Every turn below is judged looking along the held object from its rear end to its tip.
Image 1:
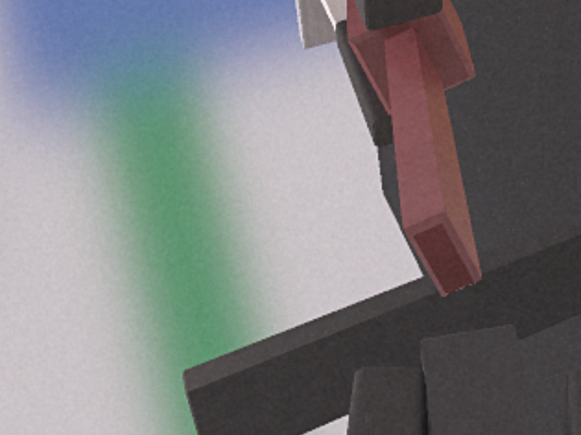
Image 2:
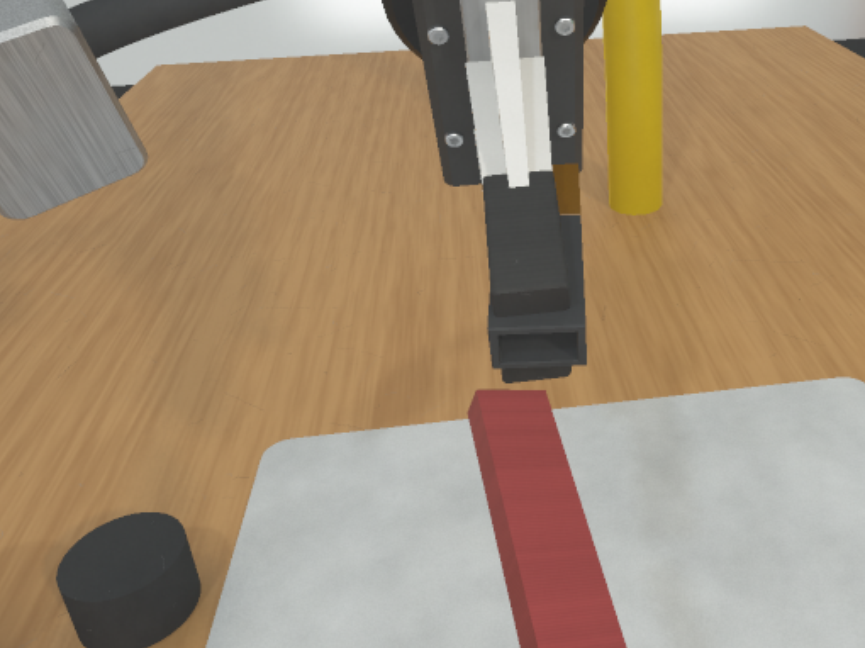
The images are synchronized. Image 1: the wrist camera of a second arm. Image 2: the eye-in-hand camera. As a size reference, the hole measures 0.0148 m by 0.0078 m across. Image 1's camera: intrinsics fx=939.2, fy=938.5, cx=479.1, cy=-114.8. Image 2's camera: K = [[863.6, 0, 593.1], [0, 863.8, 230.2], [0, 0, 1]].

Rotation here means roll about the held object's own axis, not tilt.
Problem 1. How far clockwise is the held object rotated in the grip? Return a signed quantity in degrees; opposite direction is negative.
+22
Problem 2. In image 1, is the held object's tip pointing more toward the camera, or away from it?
toward
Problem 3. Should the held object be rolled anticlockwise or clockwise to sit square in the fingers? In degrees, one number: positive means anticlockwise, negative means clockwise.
+22
